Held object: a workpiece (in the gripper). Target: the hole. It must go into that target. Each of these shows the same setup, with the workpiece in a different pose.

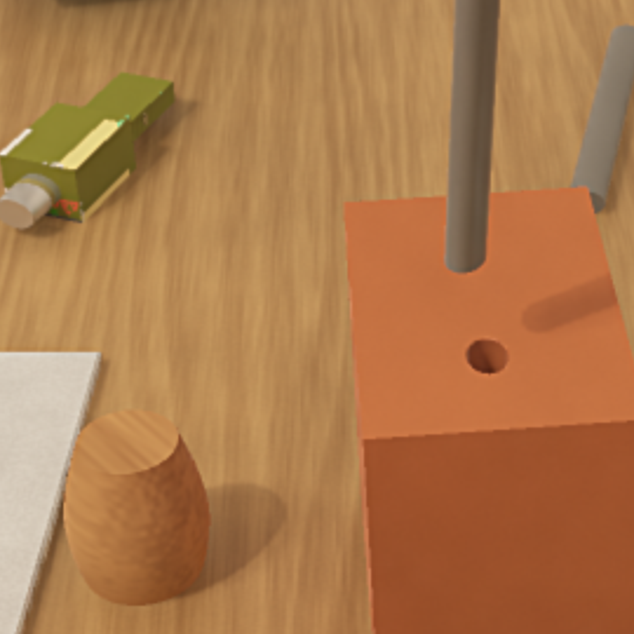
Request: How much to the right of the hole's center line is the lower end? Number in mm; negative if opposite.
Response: -2.9
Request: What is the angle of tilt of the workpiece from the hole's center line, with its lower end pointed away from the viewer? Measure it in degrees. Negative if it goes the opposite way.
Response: -1
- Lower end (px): [465, 257]
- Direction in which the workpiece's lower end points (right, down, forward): [-0.03, 0.84, 0.55]

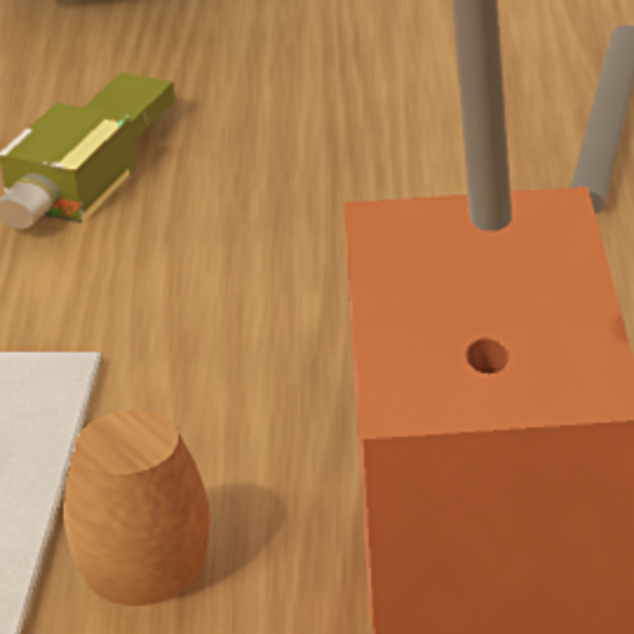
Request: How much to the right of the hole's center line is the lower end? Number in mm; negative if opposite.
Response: 0.7
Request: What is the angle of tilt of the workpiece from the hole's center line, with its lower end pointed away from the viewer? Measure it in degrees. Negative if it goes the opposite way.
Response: 0
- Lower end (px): [490, 214]
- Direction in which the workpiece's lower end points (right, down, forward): [0.08, 0.82, 0.56]

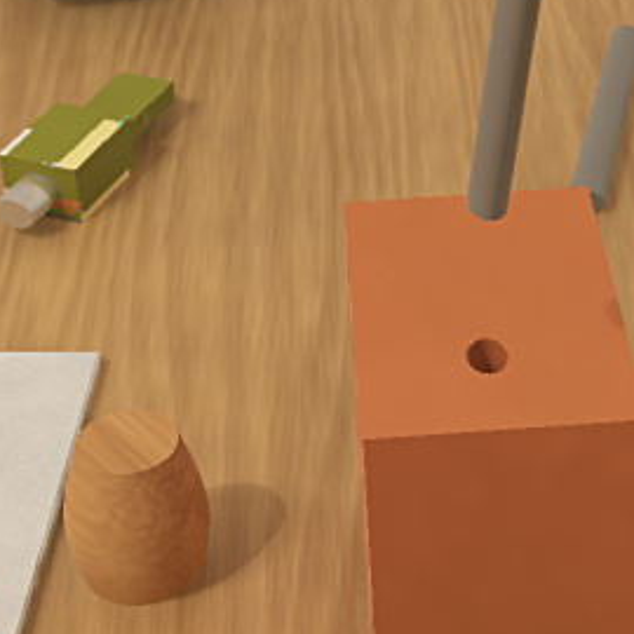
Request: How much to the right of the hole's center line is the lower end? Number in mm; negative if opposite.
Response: 0.2
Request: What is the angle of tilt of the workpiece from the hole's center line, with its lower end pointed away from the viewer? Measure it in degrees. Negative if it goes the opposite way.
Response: 1
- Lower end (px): [487, 203]
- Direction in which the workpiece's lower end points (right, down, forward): [-0.11, 0.81, 0.57]

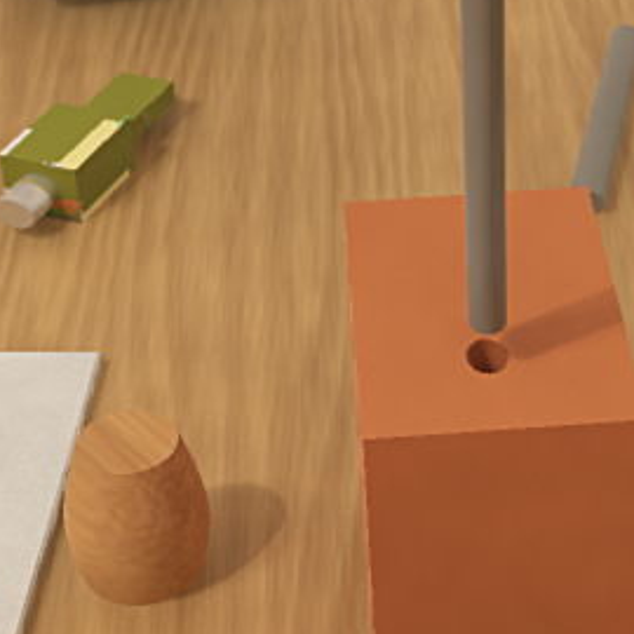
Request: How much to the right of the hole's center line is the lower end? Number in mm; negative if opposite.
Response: 0.0
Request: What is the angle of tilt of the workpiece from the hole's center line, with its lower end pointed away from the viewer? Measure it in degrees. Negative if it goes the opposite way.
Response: 0
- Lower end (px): [487, 318]
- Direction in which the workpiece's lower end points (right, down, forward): [0.03, 0.83, 0.56]

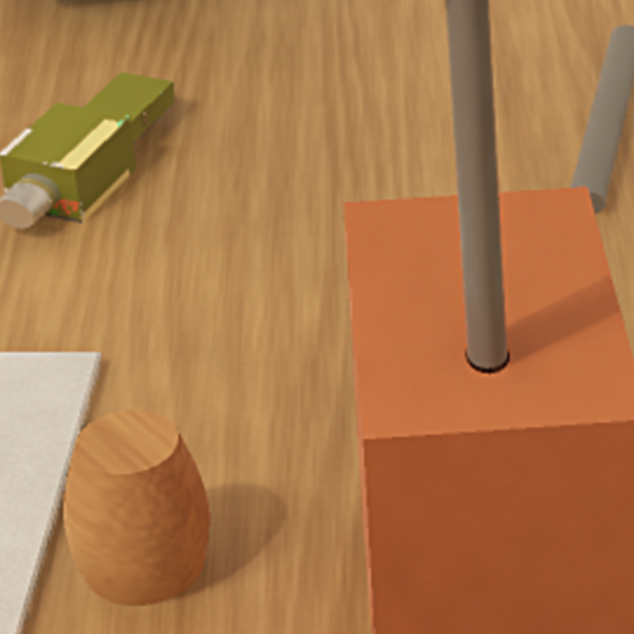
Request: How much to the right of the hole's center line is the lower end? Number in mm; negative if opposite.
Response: 0.0
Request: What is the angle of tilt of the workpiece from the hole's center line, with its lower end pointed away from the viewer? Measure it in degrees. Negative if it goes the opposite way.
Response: -5
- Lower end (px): [487, 352]
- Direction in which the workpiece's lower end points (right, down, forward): [0.07, 0.87, 0.49]
